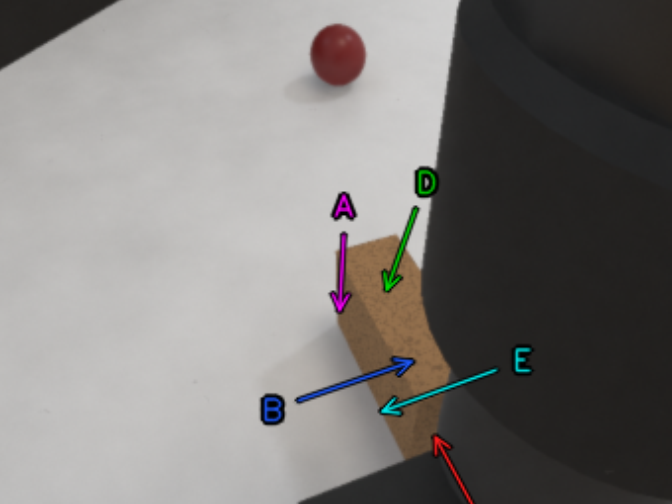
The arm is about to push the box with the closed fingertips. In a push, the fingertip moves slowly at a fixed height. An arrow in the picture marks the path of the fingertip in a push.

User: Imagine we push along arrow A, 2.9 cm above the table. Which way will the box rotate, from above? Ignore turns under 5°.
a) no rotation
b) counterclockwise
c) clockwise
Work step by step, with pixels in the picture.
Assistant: The push goes from (343, 234) to (339, 309).
In the picture, it goes mostly down.
The center of mass is at (401, 345). Projected to the push's height, it's at (402, 337).
The push's line passes left of the center of mass.
Pushing down, left of the center of mass, turns it counterclockwise.
Answer: b
